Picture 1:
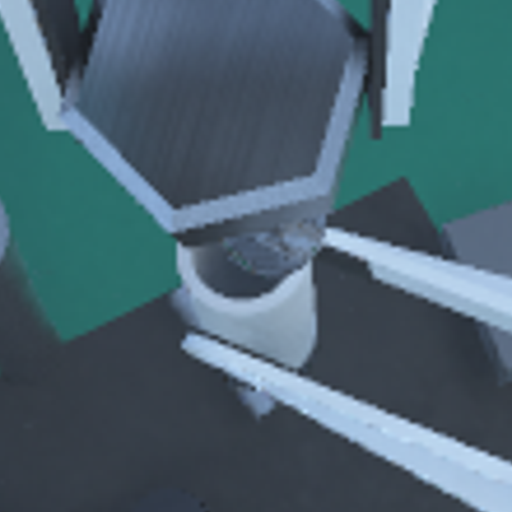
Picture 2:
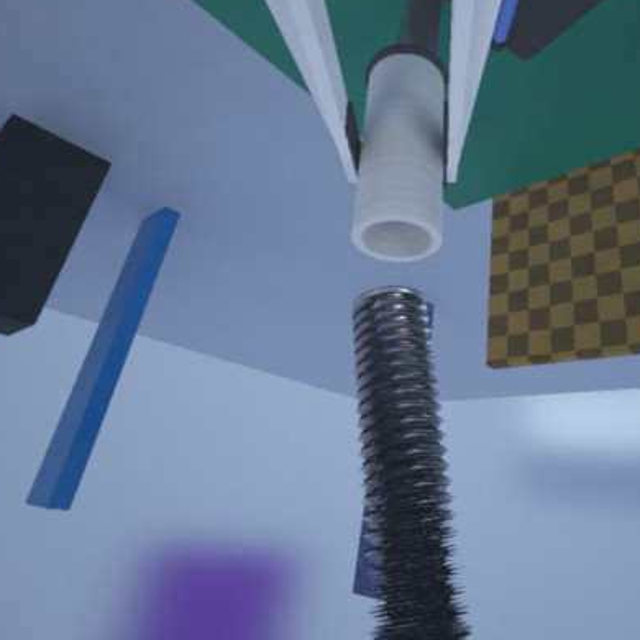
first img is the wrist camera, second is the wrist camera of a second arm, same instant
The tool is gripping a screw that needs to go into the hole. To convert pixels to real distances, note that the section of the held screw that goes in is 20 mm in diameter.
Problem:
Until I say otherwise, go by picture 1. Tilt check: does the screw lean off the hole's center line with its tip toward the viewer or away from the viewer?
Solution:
Away
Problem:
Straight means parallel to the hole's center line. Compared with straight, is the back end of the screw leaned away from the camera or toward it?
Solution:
Toward the camera
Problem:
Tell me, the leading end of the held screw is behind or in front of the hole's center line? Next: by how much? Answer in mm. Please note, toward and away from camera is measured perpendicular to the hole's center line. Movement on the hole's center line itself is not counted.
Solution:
4.4 mm in front
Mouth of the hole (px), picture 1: (242, 249)
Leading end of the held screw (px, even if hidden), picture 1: (273, 226)
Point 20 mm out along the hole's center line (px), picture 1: (235, 217)
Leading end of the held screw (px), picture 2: (388, 302)
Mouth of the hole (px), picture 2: (396, 240)
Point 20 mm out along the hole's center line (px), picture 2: (393, 301)
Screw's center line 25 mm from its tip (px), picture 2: (398, 396)
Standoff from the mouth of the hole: 23.9 mm
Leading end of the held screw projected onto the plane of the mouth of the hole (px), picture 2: (393, 225)
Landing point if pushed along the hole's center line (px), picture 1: (279, 263)
